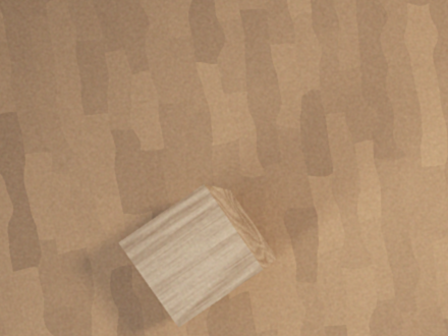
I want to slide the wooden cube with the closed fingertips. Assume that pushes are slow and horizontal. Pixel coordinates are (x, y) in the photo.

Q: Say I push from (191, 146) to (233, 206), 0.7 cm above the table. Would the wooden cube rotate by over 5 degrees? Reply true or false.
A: true
